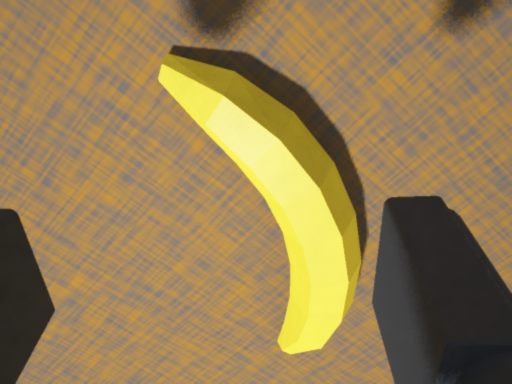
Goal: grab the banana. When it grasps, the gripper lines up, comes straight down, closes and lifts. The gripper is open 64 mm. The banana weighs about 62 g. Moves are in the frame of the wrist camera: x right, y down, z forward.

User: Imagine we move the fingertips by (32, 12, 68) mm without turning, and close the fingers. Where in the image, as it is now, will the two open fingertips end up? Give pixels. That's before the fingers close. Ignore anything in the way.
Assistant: (227, 267) and (415, 262)

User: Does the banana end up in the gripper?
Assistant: No
